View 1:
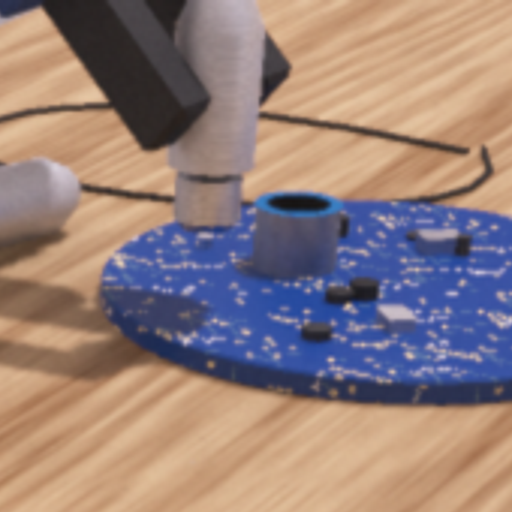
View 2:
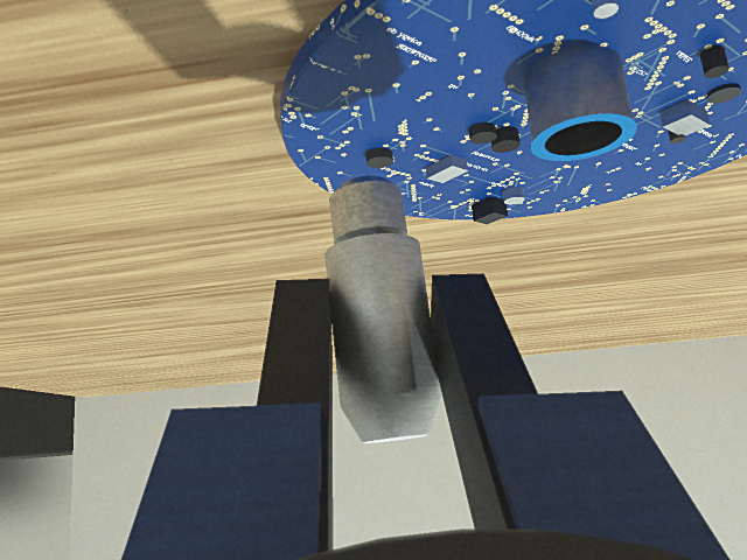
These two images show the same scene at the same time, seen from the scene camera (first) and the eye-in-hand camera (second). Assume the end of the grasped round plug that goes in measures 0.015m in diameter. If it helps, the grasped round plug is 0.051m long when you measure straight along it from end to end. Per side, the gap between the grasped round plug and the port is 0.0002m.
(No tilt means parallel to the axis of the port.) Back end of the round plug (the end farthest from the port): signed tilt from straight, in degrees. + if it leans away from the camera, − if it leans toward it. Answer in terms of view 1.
2.8°
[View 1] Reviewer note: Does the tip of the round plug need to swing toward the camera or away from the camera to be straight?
The tip needs to swing 2.8° away from the camera.
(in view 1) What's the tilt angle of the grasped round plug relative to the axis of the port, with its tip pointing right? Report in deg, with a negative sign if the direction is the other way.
-0.3
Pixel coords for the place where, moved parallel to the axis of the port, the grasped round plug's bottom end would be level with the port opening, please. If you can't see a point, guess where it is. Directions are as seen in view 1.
(204, 251)
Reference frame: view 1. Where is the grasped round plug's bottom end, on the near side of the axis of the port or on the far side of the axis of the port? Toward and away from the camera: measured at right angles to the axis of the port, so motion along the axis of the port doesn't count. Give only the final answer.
Near side
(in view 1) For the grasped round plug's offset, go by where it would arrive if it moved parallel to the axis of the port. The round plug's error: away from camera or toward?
Toward the camera.
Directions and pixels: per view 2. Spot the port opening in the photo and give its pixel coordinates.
(582, 138)
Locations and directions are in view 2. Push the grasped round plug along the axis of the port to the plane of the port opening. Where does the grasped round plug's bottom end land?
(362, 162)
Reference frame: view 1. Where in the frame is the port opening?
(298, 203)
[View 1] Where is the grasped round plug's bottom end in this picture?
(205, 228)
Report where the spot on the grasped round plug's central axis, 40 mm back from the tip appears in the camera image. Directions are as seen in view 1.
(219, 44)
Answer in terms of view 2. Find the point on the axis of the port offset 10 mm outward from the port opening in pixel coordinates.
(590, 184)
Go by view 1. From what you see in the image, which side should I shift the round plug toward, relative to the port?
The right
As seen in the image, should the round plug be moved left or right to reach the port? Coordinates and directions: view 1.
Right
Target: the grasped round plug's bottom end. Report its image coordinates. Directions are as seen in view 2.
(364, 186)
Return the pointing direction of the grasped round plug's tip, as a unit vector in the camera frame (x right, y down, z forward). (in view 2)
[-0.12, -0.96, 0.27]
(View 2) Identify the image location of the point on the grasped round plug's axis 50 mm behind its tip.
(395, 432)
